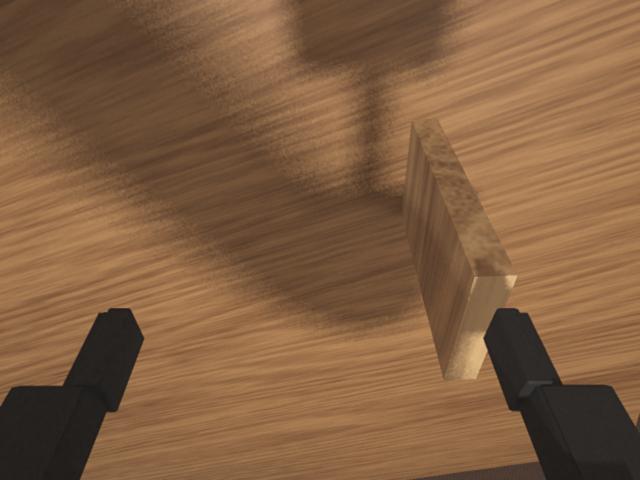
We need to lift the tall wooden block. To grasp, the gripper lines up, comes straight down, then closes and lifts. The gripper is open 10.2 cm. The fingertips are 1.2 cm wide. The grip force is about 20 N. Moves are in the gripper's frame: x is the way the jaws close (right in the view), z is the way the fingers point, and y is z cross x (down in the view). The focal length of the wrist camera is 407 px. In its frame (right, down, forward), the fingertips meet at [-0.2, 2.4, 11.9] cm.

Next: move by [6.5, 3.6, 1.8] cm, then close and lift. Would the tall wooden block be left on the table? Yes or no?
Yes

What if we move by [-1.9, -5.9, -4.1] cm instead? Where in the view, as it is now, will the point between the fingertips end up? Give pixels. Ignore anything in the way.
[157, 301]

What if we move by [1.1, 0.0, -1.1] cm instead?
[356, 355]

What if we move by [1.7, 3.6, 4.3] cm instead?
[354, 293]

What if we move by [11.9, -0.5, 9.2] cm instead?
[574, 152]

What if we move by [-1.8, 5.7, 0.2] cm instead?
[267, 410]

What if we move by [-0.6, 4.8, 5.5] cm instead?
[301, 290]
